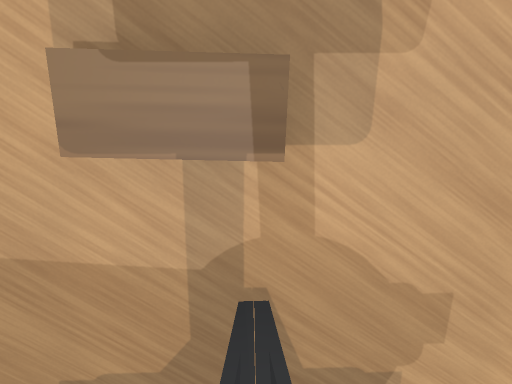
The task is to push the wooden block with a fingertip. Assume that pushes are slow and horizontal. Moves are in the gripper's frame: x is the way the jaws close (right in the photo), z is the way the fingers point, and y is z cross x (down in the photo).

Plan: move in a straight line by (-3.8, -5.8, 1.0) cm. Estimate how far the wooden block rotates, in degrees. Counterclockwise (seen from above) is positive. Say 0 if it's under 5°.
-30

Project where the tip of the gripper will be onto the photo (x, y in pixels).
(83, 98)

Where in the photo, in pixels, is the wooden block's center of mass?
(176, 104)

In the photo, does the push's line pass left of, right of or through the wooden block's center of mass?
Left of it

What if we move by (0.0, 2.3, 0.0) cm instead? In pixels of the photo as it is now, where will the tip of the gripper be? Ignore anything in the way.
(255, 366)

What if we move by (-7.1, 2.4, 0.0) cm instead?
(23, 373)
